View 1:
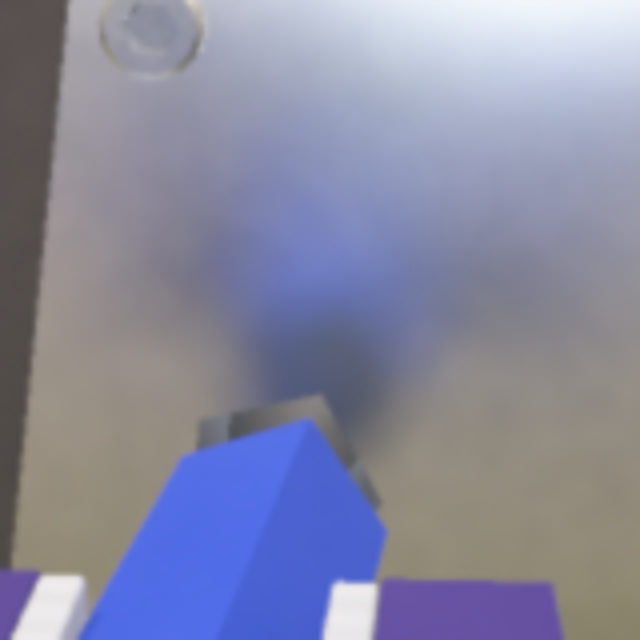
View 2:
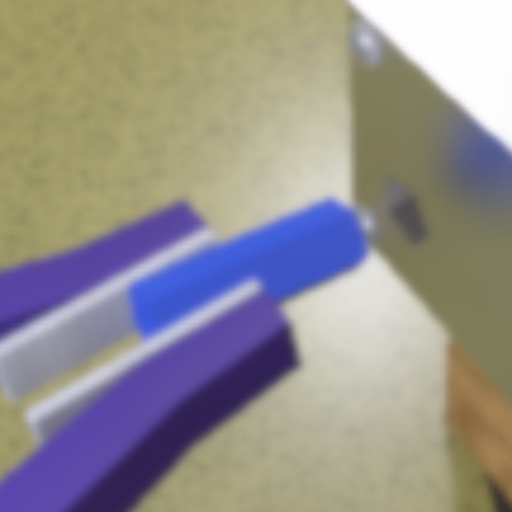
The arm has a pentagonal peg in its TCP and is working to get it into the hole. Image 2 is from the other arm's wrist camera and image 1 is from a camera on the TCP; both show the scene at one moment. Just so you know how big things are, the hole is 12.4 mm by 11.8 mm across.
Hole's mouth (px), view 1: (278, 491)
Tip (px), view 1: (273, 527)
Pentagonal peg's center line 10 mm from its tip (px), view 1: (240, 607)
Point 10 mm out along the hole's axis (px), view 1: (253, 565)
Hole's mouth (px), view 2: (405, 211)
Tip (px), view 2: (349, 232)
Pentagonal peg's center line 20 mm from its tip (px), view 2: (229, 286)
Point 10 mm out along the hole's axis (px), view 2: (351, 238)
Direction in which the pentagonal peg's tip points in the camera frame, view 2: [0.82, -0.30, 0.49]
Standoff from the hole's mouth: 11.0 mm
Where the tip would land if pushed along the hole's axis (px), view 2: (409, 203)
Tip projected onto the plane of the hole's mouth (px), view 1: (298, 449)
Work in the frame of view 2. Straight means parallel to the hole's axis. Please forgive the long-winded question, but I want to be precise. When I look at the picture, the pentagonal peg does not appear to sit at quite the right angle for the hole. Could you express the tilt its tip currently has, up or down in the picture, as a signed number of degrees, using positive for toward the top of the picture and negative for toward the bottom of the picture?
-2°
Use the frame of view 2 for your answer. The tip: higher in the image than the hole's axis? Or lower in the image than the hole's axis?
Higher
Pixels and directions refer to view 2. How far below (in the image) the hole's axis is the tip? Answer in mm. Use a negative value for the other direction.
-0.9
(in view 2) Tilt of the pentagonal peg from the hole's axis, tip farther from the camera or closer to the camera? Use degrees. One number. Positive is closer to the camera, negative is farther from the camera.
0
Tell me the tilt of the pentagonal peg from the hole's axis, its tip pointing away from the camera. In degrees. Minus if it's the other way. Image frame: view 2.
0
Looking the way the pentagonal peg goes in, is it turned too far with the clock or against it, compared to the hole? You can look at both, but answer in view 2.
Against it
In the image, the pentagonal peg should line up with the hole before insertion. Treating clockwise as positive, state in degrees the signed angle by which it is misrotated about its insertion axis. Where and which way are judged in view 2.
-5°
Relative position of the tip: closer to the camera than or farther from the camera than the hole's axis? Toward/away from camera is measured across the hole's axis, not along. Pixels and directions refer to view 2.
Closer
